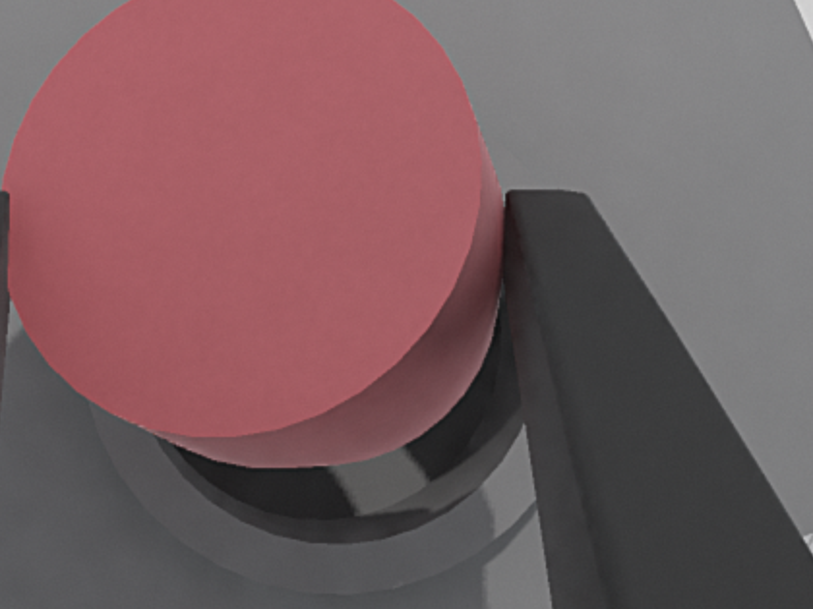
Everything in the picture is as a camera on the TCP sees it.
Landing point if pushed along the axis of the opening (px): [329, 302]
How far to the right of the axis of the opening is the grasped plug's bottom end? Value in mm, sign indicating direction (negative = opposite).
0
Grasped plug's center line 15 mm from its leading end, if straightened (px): [344, 297]
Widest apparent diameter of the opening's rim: 415 px
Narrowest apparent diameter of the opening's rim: 409 px
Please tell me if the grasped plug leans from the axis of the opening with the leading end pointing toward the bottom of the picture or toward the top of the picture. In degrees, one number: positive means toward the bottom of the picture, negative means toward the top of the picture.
+16
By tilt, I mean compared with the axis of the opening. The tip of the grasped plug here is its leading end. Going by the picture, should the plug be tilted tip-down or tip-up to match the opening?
tip-up
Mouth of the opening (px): [334, 335]
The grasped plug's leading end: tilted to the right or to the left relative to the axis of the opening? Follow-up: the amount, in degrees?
18° right
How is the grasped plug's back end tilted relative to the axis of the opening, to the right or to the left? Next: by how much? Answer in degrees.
18° left
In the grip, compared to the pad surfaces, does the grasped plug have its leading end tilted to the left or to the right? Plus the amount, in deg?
18° right
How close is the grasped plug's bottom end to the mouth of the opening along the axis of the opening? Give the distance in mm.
Unclear when looking along the axis: roughly 0 to 17 mm. A side view would settle it.
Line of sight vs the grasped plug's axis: 23°
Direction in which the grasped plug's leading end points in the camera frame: [0.34, 0.35, 0.87]
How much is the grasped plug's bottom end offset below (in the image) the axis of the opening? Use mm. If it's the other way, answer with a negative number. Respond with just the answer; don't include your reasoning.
-3
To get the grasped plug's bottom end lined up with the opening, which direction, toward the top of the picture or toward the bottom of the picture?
Down
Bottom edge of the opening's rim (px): [336, 544]
